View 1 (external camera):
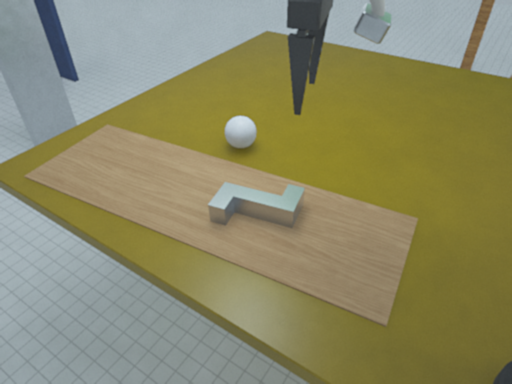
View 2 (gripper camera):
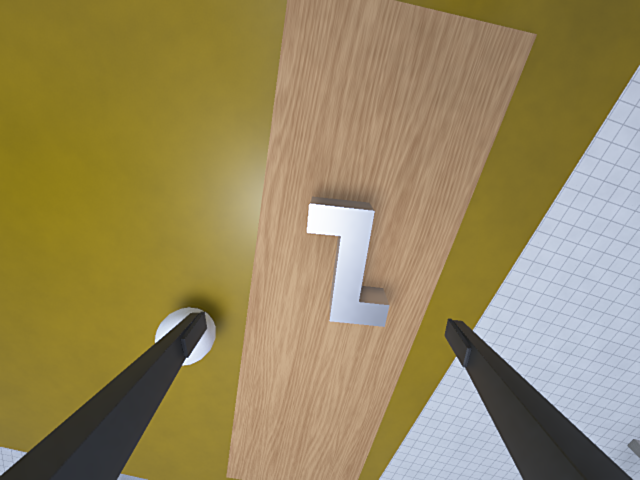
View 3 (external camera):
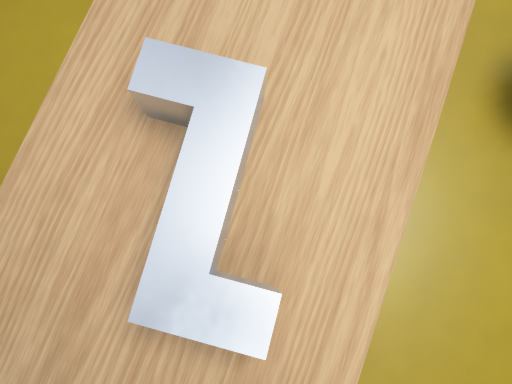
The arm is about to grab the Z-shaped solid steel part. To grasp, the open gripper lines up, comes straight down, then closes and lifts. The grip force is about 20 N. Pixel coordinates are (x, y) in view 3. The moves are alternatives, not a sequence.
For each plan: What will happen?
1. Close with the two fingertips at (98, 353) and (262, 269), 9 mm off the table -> It swings in the fingers, since they grip too far from its center of mass.
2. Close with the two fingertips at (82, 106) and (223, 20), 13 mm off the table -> It slips out as the fingers close.
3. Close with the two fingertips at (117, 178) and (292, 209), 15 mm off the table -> It's held firmly, and lifts cleanly.
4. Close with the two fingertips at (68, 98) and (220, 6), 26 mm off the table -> It slips out as the fingers close.
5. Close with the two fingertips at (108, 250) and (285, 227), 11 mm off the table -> It swings in the fingers, since they grip too far from its center of mass.
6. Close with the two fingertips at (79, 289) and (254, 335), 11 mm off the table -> A finger hits the Z-shaped solid steel part on the way in.
